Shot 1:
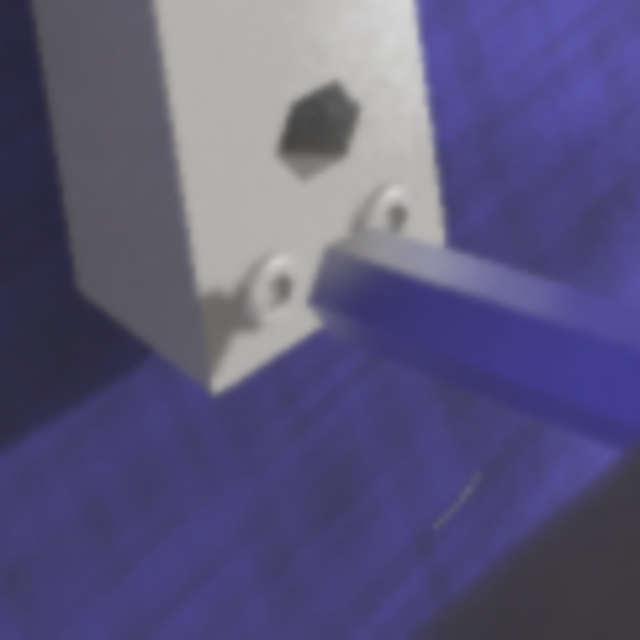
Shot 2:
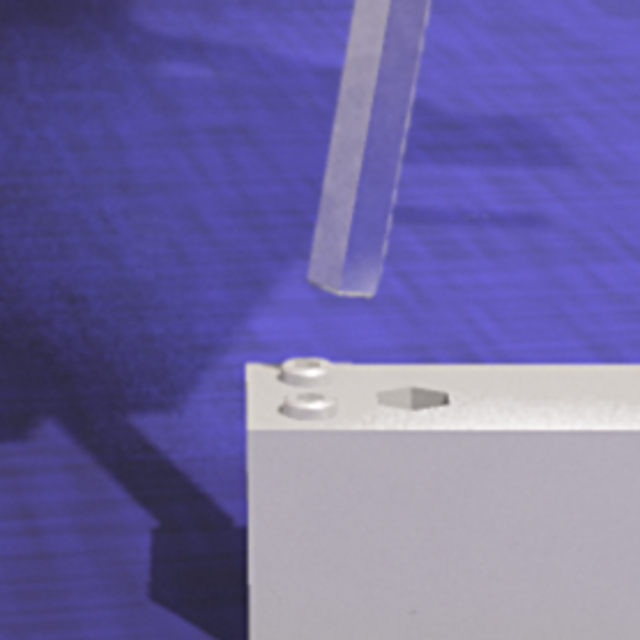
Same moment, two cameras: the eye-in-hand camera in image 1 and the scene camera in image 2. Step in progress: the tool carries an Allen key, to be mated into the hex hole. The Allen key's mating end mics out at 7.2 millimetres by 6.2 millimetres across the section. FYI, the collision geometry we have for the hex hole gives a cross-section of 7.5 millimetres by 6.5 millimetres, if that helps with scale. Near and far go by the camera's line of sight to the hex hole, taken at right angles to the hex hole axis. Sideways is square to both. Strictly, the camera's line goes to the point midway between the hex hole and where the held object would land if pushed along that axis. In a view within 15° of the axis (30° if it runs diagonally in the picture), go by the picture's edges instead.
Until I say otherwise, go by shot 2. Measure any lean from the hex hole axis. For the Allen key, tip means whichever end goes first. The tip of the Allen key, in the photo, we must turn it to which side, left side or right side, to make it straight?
right
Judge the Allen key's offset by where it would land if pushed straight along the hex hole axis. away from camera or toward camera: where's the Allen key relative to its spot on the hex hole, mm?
away from camera, 4.0 mm
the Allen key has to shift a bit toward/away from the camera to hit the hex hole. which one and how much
toward, 4.0 mm
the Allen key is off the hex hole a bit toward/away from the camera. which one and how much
away, 4.0 mm
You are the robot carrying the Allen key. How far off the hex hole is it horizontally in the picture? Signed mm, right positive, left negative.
-6.3 mm
